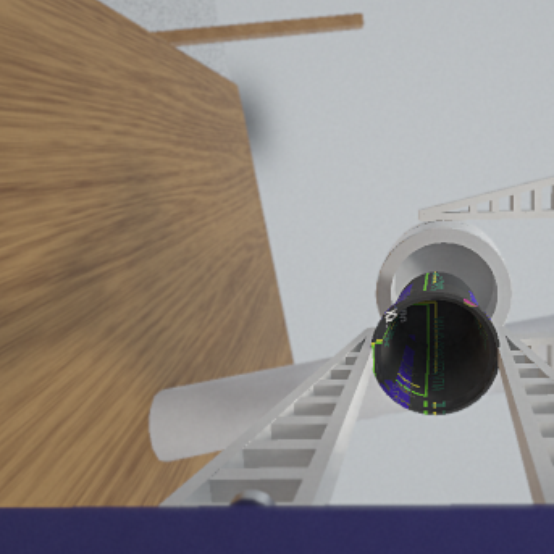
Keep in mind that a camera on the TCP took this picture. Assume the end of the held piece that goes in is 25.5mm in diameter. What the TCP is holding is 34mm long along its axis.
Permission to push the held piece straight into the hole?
Yes. It's lined up and straight, so slide it straight in.

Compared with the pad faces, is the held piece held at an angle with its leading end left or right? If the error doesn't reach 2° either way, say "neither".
neither
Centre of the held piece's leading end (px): (436, 311)
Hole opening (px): (444, 295)
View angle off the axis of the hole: 16°
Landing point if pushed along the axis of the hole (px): (437, 300)
